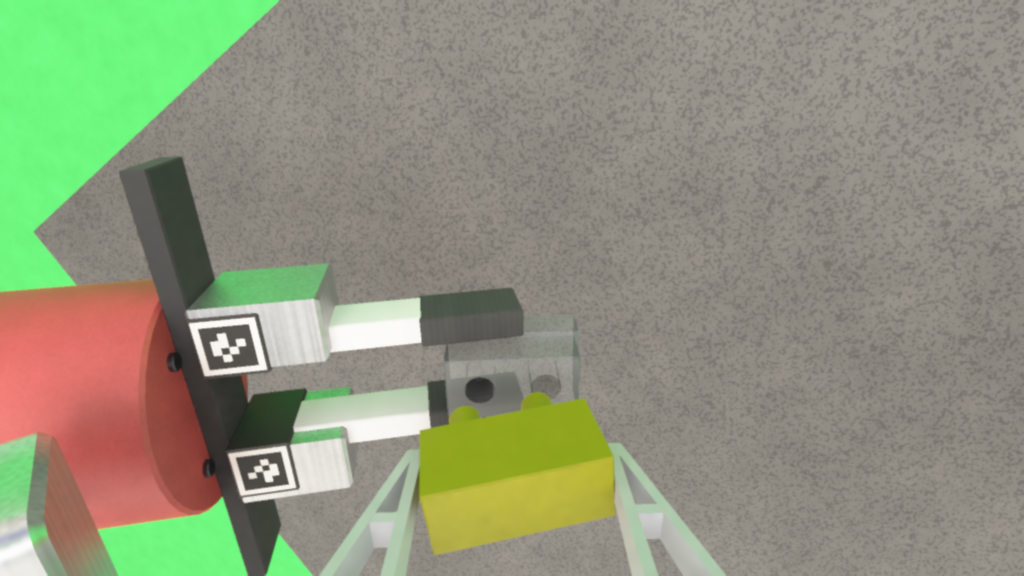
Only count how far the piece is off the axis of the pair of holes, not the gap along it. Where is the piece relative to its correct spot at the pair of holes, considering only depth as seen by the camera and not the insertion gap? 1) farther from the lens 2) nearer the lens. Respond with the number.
2
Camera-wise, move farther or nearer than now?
Farther
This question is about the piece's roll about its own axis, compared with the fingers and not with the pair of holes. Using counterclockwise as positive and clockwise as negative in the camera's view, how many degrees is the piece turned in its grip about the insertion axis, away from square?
+5.0°
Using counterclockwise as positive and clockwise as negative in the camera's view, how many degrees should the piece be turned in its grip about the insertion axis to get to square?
-5.0°
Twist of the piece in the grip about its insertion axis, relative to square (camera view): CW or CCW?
CCW
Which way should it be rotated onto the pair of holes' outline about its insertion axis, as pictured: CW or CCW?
CW
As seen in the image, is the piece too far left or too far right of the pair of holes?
Too far left
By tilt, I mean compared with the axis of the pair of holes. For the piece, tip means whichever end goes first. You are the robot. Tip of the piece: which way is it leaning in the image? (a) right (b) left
b
